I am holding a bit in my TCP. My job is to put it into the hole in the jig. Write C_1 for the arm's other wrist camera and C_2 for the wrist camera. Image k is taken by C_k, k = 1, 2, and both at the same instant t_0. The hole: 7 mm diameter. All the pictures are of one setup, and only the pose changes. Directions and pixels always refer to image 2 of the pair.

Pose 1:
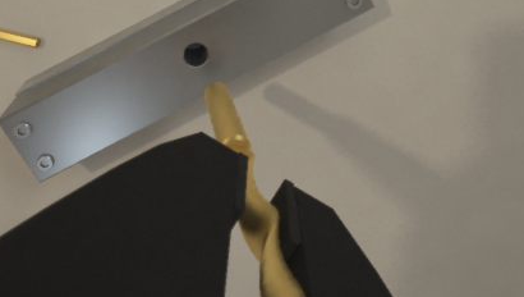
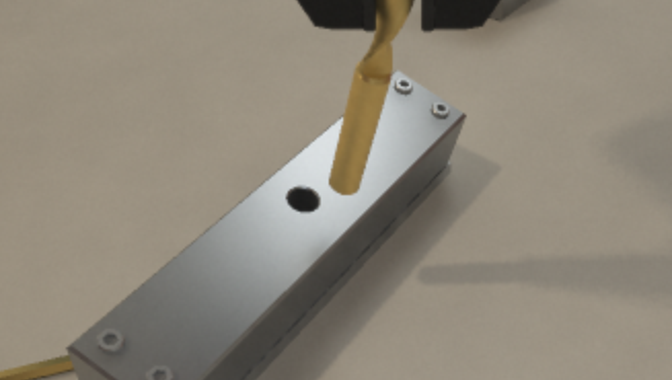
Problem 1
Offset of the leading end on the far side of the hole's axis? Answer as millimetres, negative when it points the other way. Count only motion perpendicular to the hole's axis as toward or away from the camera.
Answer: -3
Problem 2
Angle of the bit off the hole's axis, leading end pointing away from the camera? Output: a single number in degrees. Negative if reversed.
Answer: -1.4
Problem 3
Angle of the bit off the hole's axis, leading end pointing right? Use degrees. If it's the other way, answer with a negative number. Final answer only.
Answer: -1.5
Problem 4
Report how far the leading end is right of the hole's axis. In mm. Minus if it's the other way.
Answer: +8
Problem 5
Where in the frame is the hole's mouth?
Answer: (303, 199)

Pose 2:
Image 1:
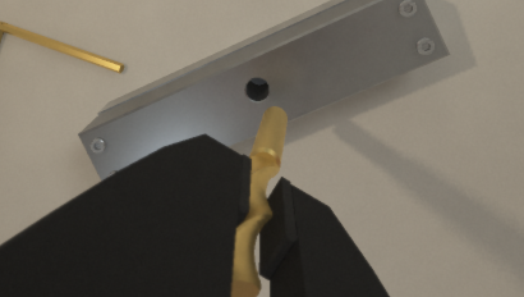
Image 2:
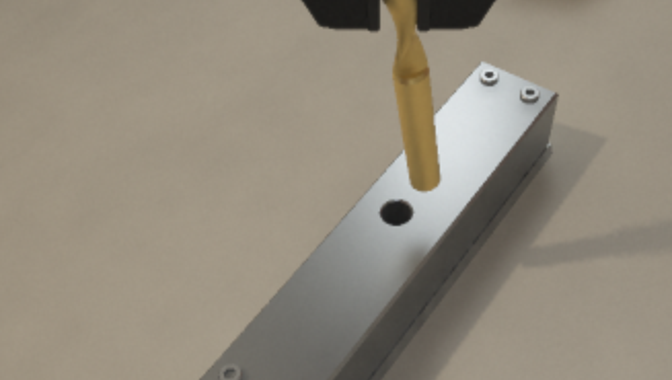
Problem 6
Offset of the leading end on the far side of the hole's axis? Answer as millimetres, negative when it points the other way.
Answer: -1
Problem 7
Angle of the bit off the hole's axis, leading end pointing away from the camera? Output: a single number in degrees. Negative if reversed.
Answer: -0.2
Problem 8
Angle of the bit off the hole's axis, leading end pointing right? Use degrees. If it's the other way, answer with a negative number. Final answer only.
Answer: +5.5
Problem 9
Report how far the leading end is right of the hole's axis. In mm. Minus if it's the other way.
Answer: +6
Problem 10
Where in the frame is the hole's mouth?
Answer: (396, 212)

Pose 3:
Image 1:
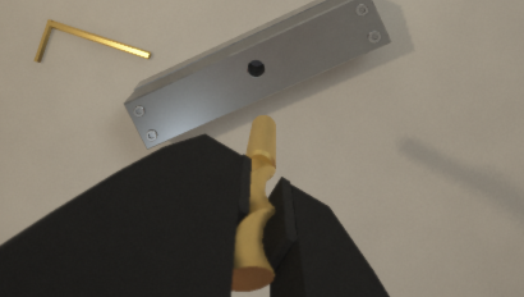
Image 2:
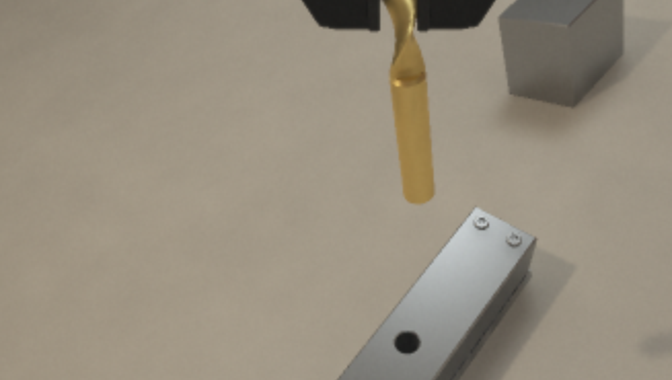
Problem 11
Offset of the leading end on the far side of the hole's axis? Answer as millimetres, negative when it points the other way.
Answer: +3
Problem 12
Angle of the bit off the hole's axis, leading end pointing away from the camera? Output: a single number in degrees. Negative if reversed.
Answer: -5.5
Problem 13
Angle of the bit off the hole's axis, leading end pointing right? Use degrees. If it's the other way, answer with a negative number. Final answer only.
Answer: +5.8
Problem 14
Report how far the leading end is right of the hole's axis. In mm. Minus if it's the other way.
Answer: +2
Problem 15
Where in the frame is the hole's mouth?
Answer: (407, 342)

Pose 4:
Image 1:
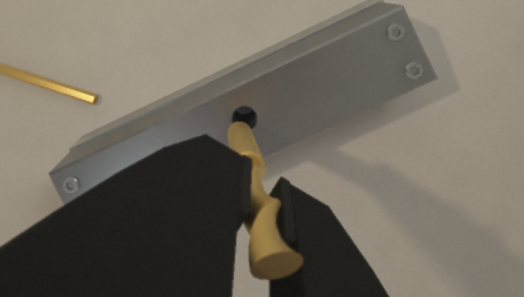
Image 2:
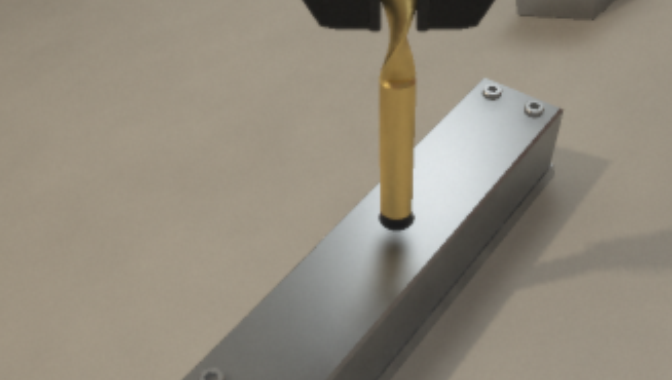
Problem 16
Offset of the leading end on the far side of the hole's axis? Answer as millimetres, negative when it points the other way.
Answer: -3
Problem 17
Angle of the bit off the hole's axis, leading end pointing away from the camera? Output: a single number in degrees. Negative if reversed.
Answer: -7.2
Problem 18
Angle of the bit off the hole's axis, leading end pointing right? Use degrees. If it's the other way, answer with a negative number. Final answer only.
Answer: -0.4
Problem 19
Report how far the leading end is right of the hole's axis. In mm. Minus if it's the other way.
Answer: 0
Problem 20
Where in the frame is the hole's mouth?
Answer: (396, 217)

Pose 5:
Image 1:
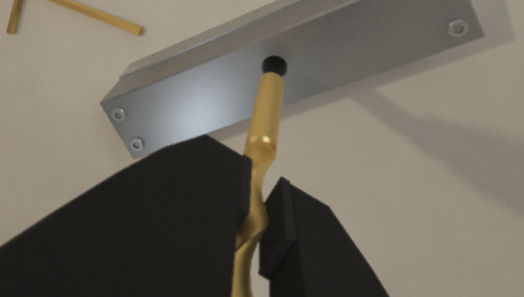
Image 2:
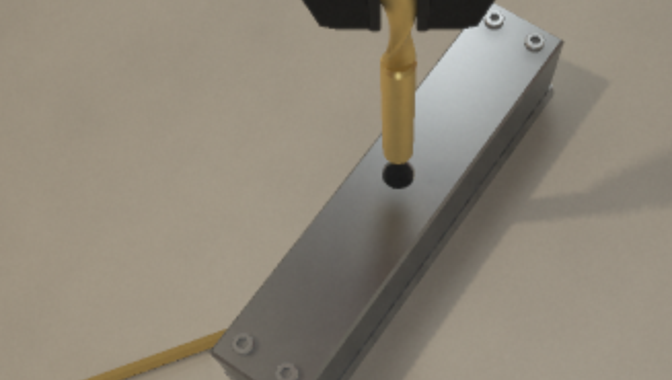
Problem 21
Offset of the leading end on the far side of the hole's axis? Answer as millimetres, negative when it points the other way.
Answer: 0
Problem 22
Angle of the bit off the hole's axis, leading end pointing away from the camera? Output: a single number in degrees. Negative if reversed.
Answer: -0.2
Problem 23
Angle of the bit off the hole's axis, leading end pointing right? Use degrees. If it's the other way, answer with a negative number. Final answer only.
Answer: -0.1
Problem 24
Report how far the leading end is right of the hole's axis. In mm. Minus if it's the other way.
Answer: 0
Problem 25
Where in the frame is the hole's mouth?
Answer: (398, 174)
